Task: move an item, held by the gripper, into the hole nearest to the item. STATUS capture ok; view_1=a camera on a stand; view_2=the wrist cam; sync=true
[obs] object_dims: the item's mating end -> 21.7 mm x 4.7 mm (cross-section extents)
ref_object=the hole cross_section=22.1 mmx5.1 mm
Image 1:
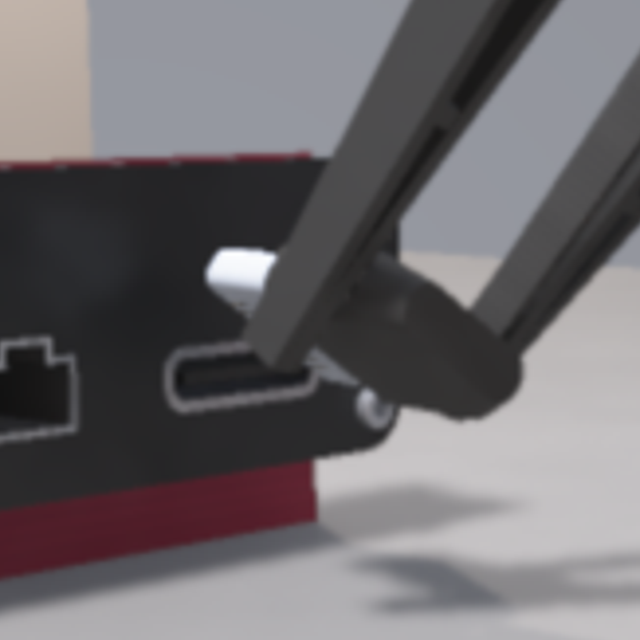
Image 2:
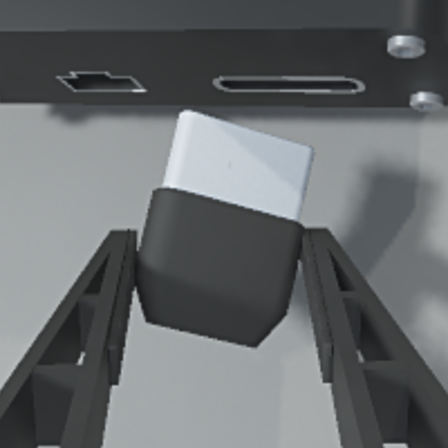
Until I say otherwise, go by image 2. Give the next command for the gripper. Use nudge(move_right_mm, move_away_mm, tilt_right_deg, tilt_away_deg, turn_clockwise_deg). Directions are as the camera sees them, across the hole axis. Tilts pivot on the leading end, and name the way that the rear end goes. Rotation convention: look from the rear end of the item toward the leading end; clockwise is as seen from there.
nudge(5.4, 6.0, 8, -4, -36)

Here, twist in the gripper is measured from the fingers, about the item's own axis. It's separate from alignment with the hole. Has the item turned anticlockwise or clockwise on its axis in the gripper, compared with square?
Clockwise
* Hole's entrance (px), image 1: (244, 372)
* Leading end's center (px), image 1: (278, 316)
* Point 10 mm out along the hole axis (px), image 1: (305, 378)
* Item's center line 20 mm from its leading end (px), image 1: (391, 332)
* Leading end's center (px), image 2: (248, 130)
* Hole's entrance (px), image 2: (288, 84)
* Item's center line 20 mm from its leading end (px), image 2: (219, 259)
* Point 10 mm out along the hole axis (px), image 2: (282, 146)
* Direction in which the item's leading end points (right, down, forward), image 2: [0.22, -0.97, 0.09]
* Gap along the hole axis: 9.7 mm
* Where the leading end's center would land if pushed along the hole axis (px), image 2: (254, 69)
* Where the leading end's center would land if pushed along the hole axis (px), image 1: (220, 312)
